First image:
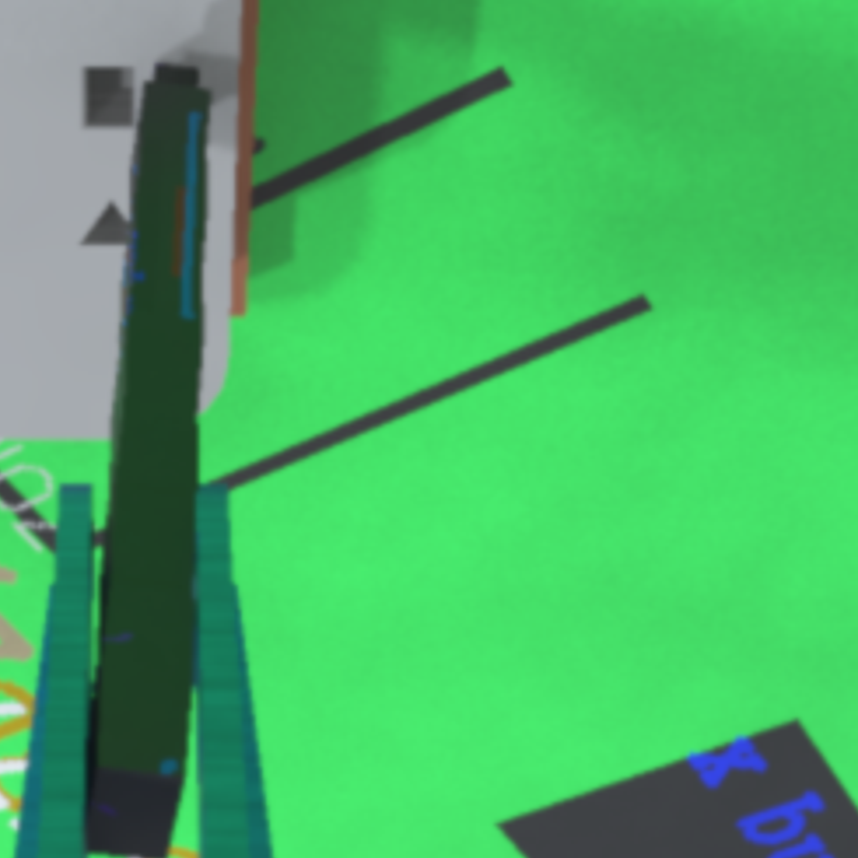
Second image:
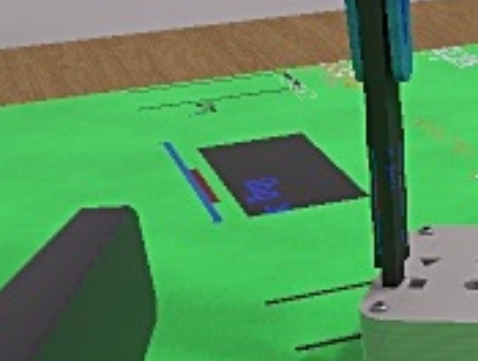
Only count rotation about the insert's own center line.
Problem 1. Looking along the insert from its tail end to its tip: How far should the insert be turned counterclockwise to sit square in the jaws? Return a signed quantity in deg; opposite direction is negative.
7
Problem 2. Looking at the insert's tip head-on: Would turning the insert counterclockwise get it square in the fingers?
no
